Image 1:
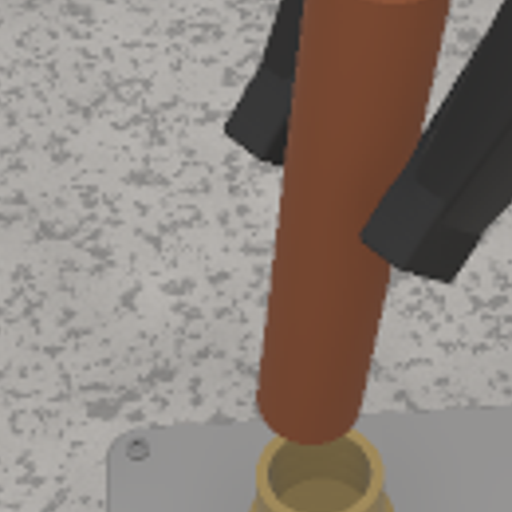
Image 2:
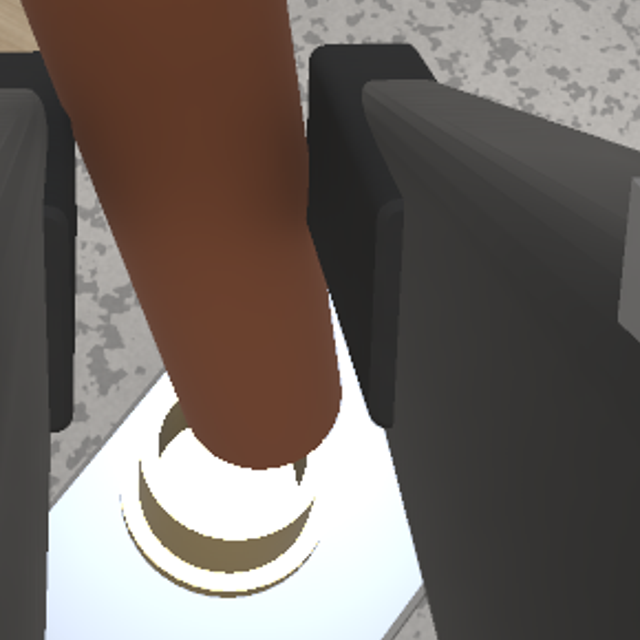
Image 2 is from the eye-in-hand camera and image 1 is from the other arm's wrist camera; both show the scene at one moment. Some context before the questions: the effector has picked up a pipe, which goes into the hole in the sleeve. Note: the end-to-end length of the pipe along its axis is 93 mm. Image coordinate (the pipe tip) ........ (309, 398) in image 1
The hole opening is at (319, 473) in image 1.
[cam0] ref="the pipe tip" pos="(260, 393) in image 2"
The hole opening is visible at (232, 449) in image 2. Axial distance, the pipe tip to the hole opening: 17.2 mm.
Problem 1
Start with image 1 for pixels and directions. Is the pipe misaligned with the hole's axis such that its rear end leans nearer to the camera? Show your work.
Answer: If it were straight, the pipe would be seen about 37° from end-on
It's seen about 31° from end-on
Its rear end leans 37 - 31 = 6° nearer to the camera, so its tip points further from the camera
So: Yes
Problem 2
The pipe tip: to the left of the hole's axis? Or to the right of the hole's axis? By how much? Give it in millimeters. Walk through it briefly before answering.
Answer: Tip at (309, 398), hole at (319, 473)
Gap along the axis ≈ 17.2 mm
Pushed straight in, it lands at (312, 466)
Its miss has a component of 7.4 px to the left
Scale that way ≈ 6.5 px/mm
Offset = 7.4 / 6.5 = 1.1 mm
So: Left, 1.1 mm
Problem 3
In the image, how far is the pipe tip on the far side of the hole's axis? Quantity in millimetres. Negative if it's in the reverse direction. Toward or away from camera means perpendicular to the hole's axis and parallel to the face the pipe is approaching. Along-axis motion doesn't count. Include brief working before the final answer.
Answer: Image 1: tip at (309, 398), hole at (319, 473)
Image 2: tip at (260, 393), hole at (232, 449)
Let g be the gap along the axis, d the offset away from image 1's camera, and s the offset to the right in image 1
s ≈ -1.1 mm
In image 1 it looks 10.9 mm out along the axis: 0.58 g + 0.82 d = 10.9
In image 2 it looks 5.9 mm out along the axis: 0.32 g - 0.44 d - 0.84 s = 5.9
Solving: g = 17.1 mm, d = 1.2 mm
So: +1.2
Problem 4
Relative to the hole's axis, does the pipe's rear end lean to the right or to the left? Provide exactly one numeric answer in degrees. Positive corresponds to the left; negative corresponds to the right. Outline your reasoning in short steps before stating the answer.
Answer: Tip at (309, 398)
50 mm back along its center line: (344, 193)
If it were straight, that would be at (299, 155)
The difference has a component of 43.5 px to the right
At about 8.05 px/mm, that's 43.5 / 8.05 = 5.4 mm
Its rear end leans asin(5.4 / 50) = 6° that way, so its tip points to the left
So: -6
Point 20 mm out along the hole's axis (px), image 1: (316, 393)
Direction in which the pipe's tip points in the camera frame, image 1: [-0.10, 0.44, 0.89]
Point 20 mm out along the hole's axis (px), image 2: (245, 383)
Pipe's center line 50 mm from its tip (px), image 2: (198, 158)
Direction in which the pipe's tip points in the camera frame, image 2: [0.21, 0.41, 0.89]
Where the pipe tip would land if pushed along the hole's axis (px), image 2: (248, 448)
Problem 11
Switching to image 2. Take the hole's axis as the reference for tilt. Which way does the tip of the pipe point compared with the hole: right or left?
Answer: Right
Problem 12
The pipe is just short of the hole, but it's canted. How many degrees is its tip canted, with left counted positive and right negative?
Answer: -9°
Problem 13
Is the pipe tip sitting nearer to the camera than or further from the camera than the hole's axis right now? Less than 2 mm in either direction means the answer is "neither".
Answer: neither
